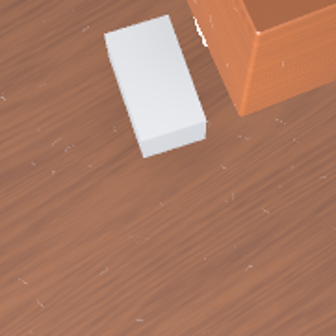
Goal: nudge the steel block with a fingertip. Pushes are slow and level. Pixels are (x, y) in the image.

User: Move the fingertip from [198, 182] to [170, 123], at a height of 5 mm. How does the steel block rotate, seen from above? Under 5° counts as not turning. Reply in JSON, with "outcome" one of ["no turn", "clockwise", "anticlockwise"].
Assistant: {"outcome": "no turn"}

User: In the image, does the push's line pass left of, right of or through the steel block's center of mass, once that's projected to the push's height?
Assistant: Through it

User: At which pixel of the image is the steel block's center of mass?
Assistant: [155, 87]
